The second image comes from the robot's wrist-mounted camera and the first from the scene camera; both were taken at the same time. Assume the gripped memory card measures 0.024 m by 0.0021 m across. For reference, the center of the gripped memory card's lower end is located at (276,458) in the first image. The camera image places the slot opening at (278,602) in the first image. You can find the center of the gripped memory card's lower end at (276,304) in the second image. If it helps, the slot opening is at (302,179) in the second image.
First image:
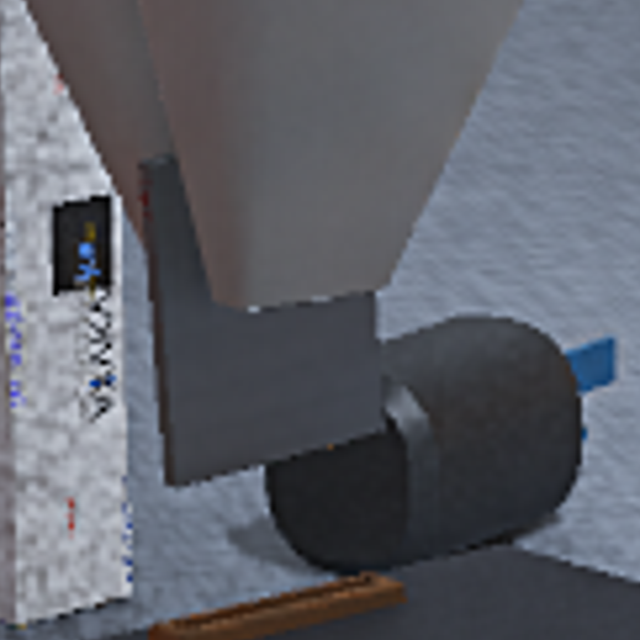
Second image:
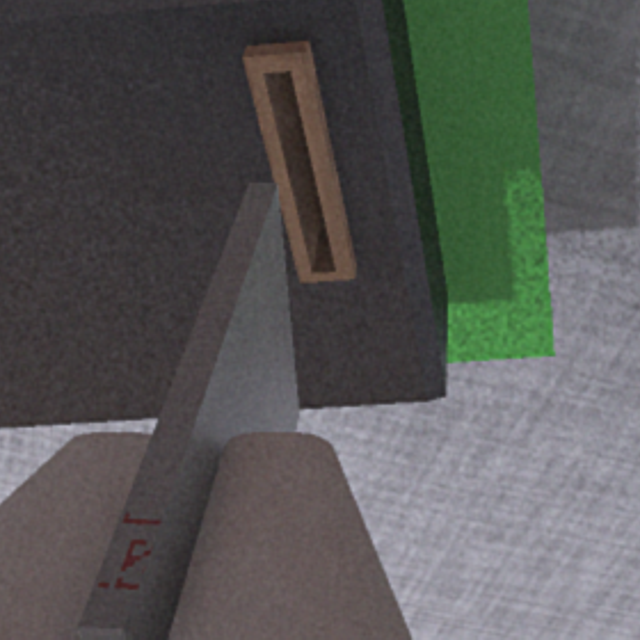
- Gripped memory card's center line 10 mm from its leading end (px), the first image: (269,359)
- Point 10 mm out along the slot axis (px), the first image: (276,501)
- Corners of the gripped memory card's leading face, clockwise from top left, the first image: (164,485), (373,426), (385,431), (175,490)
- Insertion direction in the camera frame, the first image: [0.00, 0.98, 0.21]
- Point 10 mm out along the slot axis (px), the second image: (285,262)
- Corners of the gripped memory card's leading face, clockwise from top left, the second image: (250,180), (278,181), (300,414), (275,413)
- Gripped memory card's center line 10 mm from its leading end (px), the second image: (245,410)
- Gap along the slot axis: 14.3 mm
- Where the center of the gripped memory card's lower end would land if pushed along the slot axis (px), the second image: (302,179)
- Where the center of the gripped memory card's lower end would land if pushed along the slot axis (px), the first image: (279,602)
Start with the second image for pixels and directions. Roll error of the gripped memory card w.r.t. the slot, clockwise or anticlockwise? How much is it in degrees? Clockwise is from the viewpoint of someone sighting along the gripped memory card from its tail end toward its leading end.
Clockwise, 5.6 deg
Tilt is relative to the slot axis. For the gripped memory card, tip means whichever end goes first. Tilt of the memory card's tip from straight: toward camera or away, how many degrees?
Away, 4.3°
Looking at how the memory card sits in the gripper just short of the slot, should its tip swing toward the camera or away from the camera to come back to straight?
Its tip should swing 4.3° toward the camera.
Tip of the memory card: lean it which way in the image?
Left
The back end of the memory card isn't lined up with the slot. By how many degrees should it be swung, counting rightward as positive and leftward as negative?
+3.7°
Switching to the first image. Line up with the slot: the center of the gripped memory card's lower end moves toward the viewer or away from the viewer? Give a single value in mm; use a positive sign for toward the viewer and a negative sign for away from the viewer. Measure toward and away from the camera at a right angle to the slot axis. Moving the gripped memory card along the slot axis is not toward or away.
0.0
